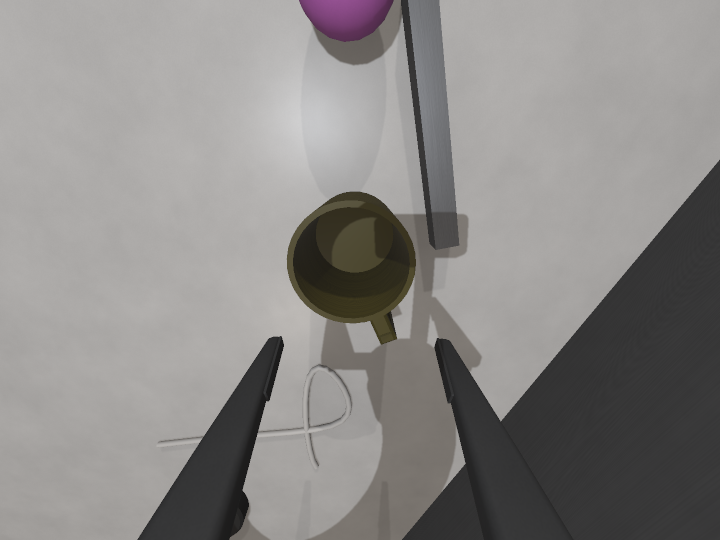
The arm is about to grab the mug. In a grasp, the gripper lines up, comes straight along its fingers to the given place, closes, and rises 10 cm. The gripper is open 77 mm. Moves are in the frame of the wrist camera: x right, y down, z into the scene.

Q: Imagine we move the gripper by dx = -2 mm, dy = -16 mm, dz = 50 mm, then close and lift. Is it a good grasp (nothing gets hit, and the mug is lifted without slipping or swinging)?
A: Yes

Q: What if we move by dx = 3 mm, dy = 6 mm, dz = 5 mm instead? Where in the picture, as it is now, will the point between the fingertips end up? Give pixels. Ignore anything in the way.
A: (365, 350)

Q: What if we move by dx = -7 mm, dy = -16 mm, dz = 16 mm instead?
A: (346, 305)

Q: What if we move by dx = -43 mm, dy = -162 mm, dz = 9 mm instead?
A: (279, 36)

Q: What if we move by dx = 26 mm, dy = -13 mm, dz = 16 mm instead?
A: (405, 311)

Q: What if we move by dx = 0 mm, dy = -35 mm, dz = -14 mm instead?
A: (359, 273)

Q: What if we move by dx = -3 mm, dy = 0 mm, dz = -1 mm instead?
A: (352, 342)

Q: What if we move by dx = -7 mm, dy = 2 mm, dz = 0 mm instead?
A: (346, 345)

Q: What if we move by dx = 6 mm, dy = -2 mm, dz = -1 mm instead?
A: (370, 337)
